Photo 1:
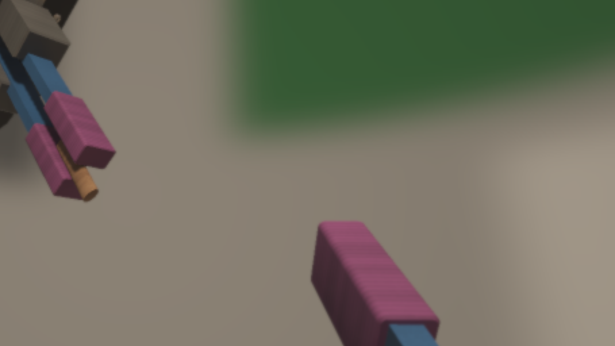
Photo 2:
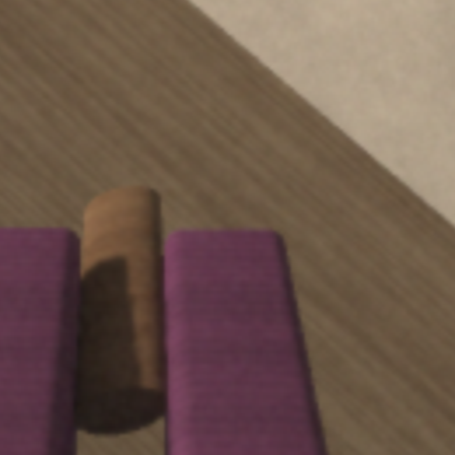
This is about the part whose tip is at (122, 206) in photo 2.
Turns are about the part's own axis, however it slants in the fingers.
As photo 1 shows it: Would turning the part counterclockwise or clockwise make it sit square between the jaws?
Counterclockwise
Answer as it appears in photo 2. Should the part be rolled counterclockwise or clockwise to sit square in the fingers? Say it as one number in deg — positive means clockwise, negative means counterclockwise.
17
